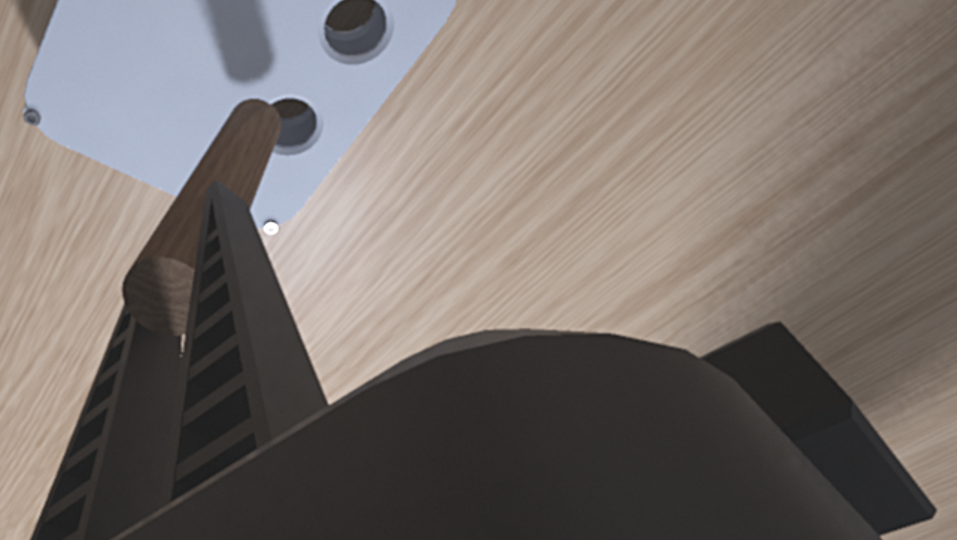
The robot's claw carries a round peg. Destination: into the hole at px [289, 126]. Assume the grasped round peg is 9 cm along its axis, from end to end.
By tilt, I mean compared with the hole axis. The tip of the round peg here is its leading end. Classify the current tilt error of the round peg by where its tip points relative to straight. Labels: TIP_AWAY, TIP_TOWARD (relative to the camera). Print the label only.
TIP_AWAY
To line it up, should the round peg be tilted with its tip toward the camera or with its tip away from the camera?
Tilt it 11° with its tip toward the camera.
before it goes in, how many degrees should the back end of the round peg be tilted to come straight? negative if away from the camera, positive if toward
-11°
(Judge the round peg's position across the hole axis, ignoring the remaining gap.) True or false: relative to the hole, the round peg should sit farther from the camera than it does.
True
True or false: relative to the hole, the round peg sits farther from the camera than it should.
False
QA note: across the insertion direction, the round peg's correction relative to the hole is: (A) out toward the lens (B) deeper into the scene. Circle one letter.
B
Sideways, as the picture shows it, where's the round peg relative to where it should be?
Too far left
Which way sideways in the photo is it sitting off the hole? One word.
left
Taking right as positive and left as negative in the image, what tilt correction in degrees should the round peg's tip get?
-9°
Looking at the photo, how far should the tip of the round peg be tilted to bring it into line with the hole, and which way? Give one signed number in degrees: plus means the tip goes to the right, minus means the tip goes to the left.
-9°
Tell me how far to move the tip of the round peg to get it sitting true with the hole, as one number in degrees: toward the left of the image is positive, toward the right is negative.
9°
